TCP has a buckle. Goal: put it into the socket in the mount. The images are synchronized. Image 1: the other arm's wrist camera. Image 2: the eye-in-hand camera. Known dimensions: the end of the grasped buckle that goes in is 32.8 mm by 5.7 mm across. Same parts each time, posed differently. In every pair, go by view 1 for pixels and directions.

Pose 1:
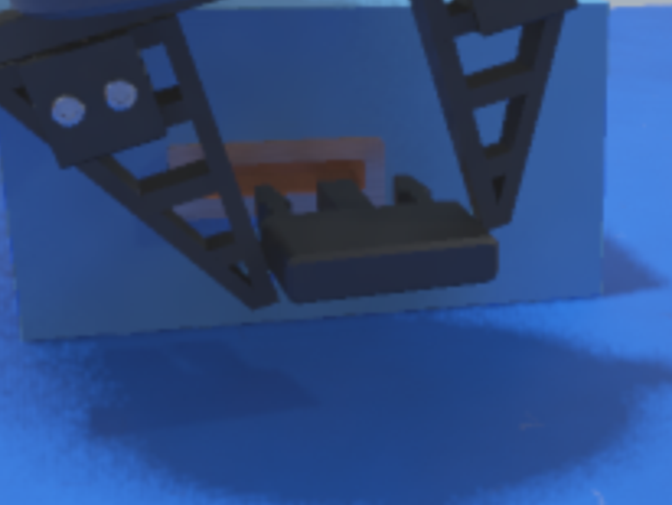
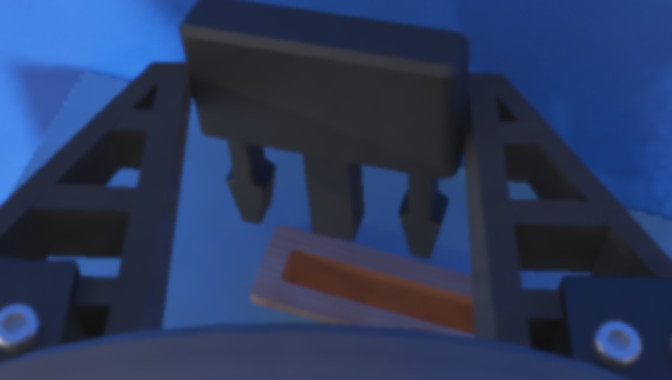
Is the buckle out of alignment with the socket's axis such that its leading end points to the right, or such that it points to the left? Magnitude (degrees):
left, 7°
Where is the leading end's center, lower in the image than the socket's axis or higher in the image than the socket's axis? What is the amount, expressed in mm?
higher, 0.7 mm
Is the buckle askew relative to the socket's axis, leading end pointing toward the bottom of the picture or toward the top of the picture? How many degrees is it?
up, 7°

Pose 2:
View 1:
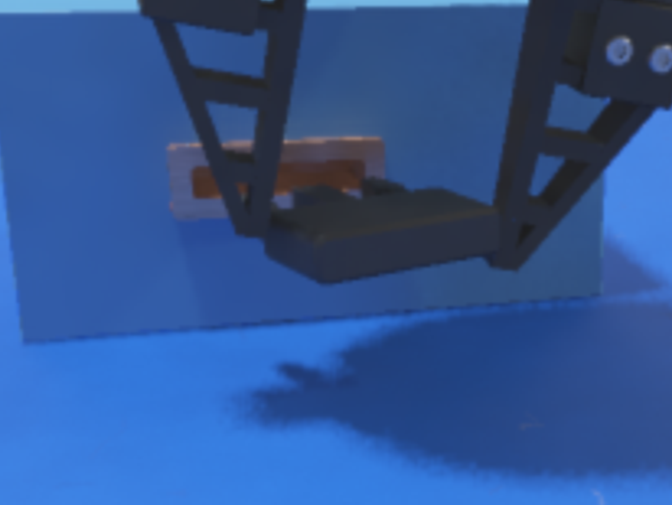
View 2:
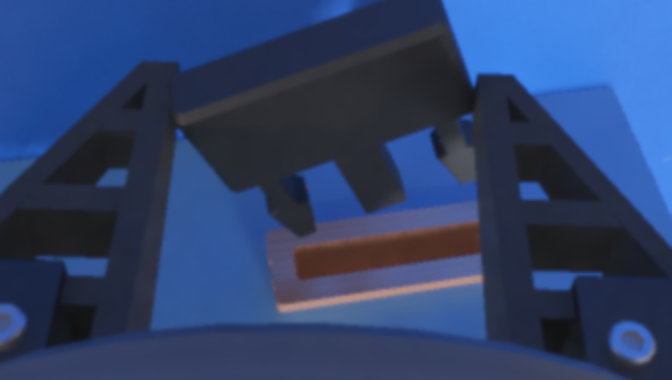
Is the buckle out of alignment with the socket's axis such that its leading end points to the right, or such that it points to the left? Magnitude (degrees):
left, 20°
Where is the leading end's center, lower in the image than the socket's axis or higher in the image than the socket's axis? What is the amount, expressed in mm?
lower, 0.4 mm

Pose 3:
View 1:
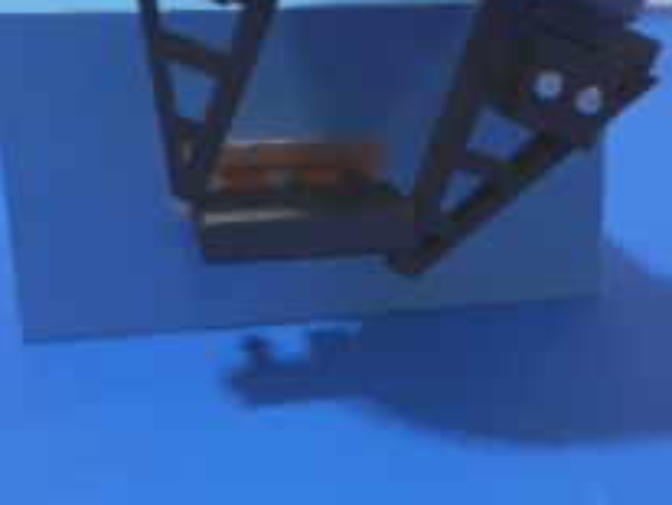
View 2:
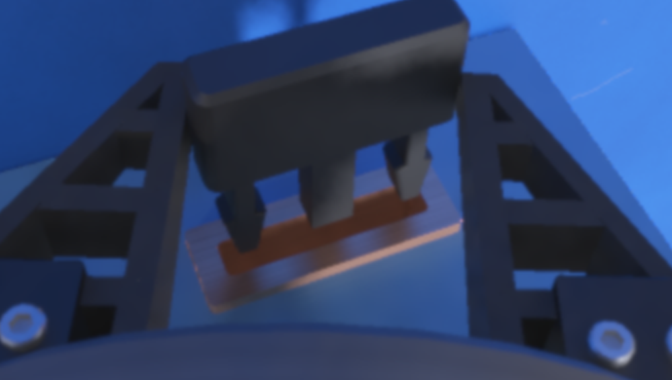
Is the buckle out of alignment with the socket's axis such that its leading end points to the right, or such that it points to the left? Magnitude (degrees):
0°
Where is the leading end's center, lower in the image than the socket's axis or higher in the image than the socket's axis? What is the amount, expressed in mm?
lower, 0.2 mm
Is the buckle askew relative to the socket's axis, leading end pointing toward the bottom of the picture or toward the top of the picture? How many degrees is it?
0°

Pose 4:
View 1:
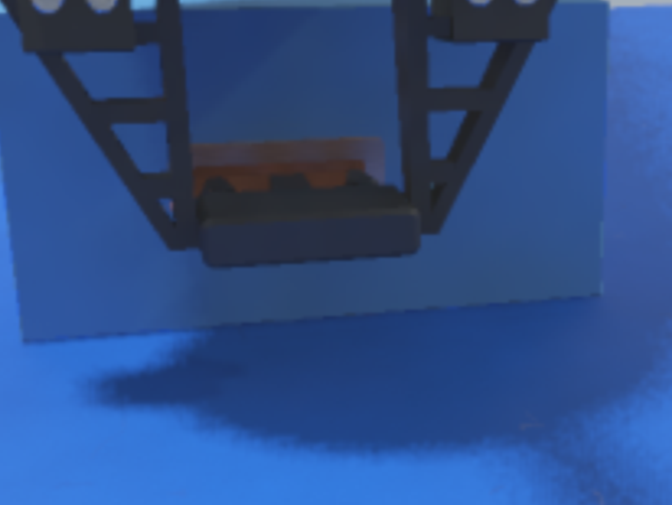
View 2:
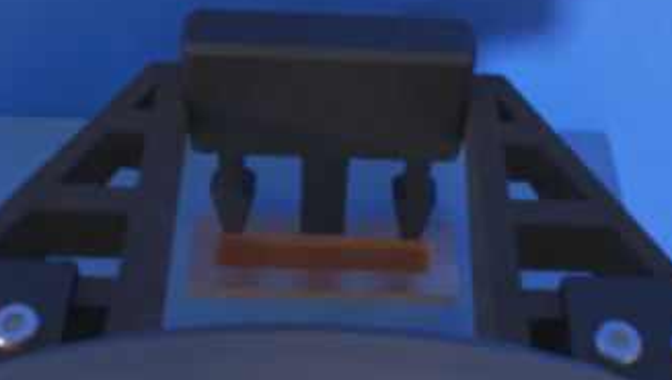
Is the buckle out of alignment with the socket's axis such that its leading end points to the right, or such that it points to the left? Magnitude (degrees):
0°
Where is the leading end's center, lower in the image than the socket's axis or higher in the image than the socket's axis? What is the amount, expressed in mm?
lower, 0.1 mm
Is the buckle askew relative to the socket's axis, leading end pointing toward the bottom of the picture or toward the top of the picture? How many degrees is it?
0°
